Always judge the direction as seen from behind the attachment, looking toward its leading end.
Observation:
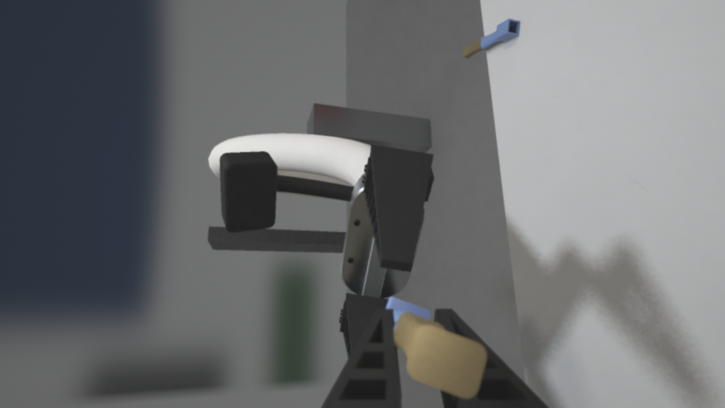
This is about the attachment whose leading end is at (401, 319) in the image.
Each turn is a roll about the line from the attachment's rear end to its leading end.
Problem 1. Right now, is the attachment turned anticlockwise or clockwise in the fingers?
Clockwise
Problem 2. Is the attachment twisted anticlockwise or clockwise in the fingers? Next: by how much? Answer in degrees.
Clockwise, 20°
